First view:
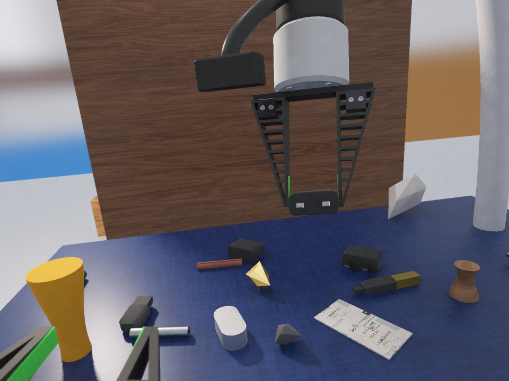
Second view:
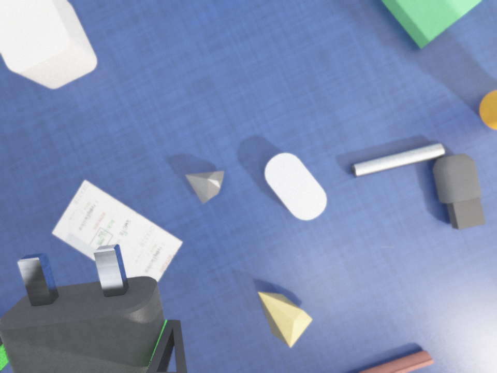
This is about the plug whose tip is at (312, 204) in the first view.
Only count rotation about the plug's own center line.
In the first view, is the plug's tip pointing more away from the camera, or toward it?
toward
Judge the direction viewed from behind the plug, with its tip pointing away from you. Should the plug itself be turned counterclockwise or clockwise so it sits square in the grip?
counterclockwise
